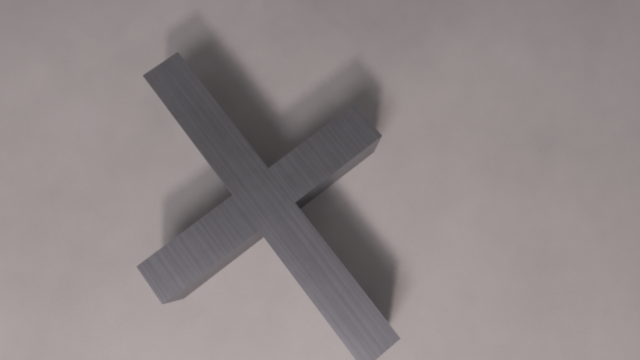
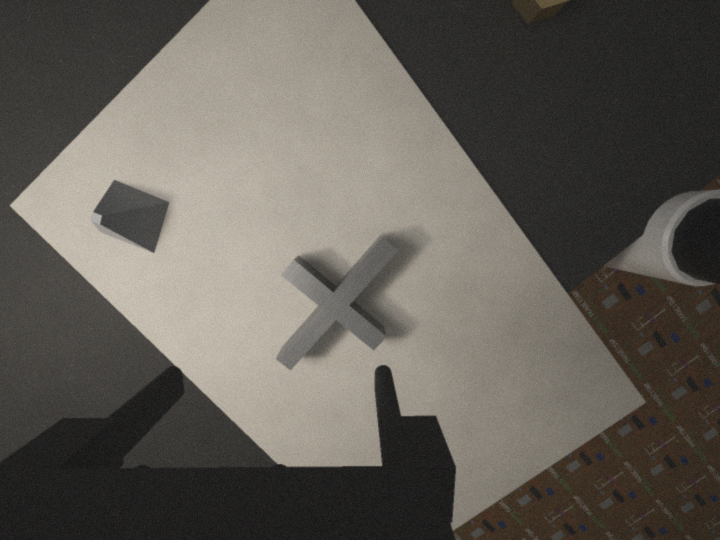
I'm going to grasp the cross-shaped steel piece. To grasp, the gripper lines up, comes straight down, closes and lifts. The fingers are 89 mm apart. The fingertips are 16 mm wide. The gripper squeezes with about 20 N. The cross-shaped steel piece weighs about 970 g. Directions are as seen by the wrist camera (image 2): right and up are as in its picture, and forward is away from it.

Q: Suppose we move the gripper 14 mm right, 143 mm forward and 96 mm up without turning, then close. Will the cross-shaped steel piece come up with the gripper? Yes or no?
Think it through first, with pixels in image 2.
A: Open fingertips: (287, 223) and (381, 223)
Their height above the table: 8 mm
Way in: clear.
Between the pads: nothing. They close 3 mm to the side of it.
Answer: No

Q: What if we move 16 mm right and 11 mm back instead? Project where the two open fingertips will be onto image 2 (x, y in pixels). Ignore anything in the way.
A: (205, 391) and (412, 390)

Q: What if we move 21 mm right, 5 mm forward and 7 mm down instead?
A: (234, 391) and (418, 390)

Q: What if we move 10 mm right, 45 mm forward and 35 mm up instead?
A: (242, 298) and (387, 298)

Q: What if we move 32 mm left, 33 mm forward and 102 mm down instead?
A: (160, 538) and (315, 537)
